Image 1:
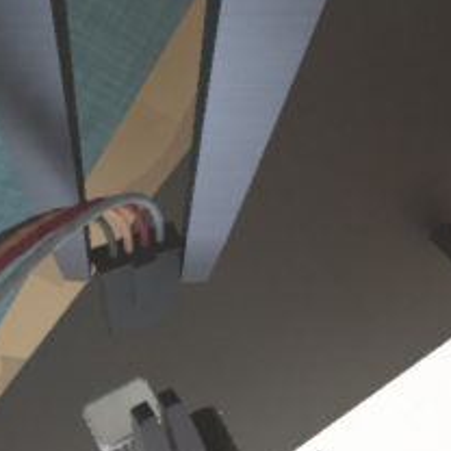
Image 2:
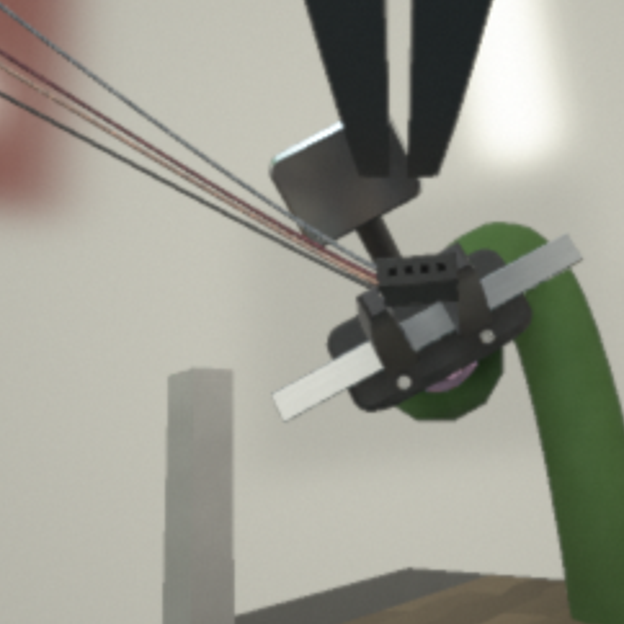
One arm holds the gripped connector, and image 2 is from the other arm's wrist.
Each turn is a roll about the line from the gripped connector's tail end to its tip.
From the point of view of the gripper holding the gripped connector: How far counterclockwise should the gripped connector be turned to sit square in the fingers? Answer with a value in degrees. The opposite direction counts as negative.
-23

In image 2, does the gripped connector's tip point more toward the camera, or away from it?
toward
